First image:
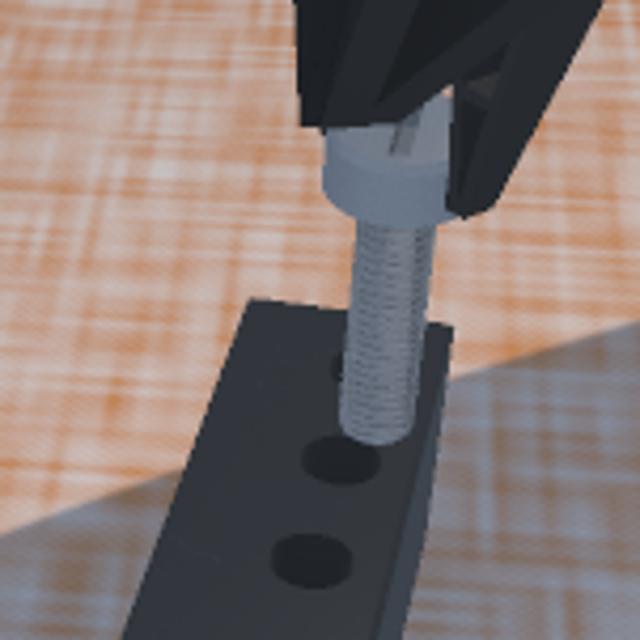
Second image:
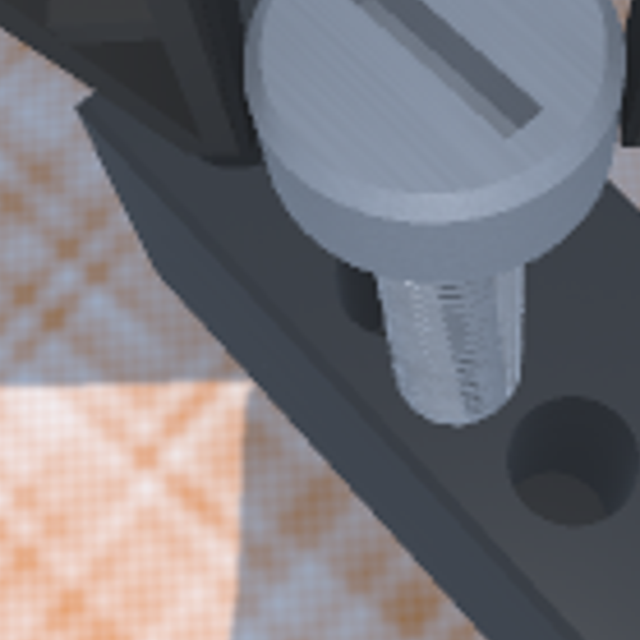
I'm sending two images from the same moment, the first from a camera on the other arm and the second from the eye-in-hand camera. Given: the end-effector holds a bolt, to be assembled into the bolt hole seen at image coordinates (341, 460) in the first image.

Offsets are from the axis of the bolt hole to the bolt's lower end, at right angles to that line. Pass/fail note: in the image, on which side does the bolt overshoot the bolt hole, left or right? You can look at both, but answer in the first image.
Right
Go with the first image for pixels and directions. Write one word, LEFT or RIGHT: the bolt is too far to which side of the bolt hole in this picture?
RIGHT
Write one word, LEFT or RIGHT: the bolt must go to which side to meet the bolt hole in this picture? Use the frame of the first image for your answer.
LEFT
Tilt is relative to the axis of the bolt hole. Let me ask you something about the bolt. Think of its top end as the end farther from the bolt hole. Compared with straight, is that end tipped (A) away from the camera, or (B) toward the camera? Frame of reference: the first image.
B
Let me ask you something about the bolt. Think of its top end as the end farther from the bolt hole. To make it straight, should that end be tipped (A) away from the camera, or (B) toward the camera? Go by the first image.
A
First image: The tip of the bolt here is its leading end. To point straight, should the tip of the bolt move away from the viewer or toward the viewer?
toward
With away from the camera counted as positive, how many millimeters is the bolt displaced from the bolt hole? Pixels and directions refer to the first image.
-9.9 mm
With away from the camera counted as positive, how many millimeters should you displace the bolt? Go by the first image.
9.9 mm
